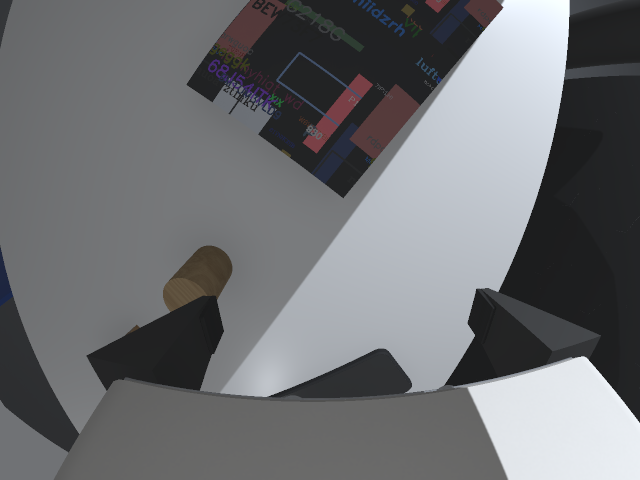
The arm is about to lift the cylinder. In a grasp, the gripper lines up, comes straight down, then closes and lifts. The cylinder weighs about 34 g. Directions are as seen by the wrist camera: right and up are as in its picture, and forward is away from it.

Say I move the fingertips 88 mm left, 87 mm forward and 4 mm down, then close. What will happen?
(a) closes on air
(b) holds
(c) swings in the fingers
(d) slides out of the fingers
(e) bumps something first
b
